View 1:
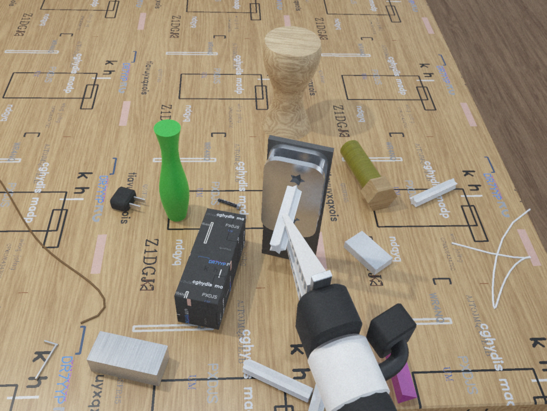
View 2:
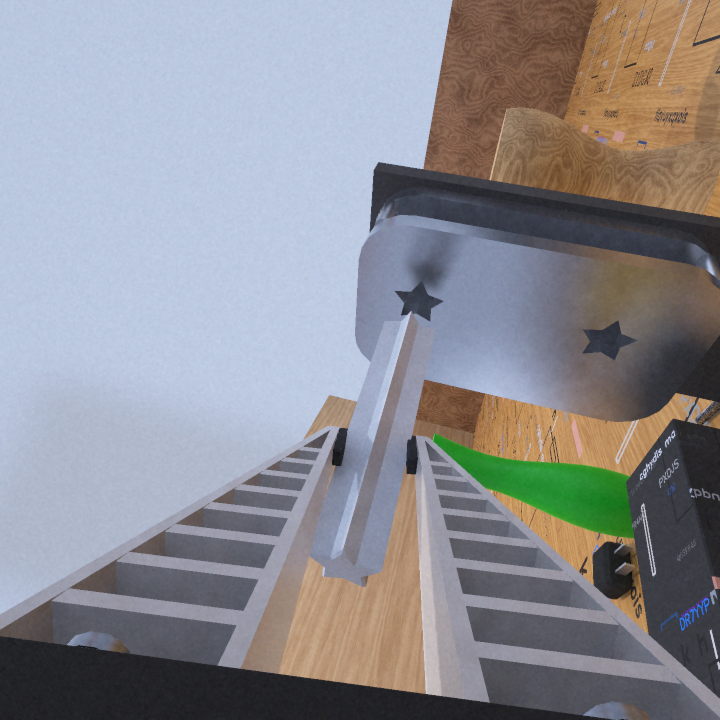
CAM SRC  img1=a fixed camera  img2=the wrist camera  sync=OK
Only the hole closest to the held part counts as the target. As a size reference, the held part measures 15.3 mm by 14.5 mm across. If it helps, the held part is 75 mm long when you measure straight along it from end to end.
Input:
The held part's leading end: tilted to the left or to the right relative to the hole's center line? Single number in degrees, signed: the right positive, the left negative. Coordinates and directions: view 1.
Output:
-1
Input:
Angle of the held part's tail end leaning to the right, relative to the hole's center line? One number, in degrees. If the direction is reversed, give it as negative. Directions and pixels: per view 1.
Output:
1
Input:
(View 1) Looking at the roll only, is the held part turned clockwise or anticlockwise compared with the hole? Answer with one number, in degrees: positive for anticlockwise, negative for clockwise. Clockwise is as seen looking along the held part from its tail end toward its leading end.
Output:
2
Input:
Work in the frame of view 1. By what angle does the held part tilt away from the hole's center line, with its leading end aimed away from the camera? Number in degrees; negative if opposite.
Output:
-1
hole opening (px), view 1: (296, 179)
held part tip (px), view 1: (293, 189)
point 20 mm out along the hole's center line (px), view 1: (292, 193)
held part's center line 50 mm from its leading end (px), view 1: (282, 227)
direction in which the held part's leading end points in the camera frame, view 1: [0.23, -0.73, 0.65]
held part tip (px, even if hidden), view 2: (409, 330)
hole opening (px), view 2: (418, 302)
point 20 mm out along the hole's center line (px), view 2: (405, 343)
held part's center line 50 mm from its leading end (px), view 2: (371, 466)
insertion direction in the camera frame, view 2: [0.27, -0.68, 0.68]
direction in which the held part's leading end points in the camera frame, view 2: [0.25, -0.67, 0.70]
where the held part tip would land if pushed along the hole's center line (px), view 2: (418, 301)
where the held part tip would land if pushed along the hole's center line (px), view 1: (297, 179)
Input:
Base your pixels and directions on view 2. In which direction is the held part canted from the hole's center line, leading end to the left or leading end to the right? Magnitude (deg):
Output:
left, 1°
